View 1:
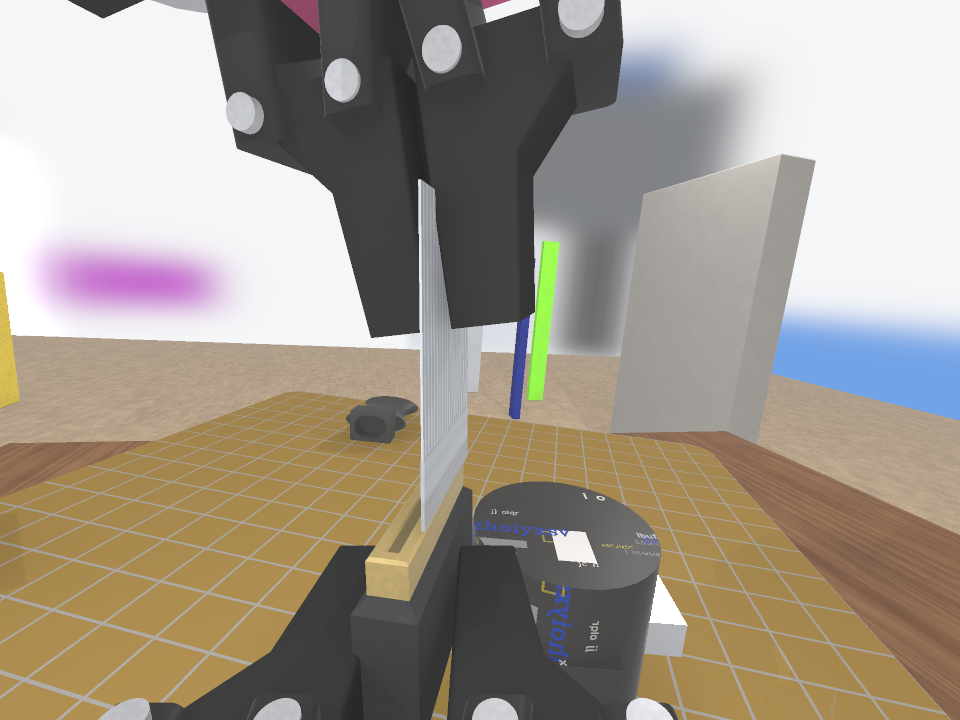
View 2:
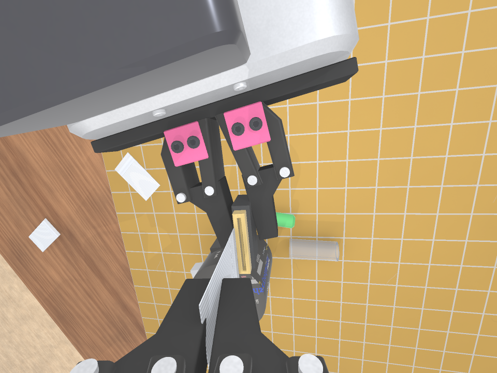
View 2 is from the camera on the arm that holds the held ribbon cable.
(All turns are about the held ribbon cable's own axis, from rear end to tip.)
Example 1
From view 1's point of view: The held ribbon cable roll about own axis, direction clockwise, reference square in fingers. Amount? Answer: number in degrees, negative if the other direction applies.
-4.0
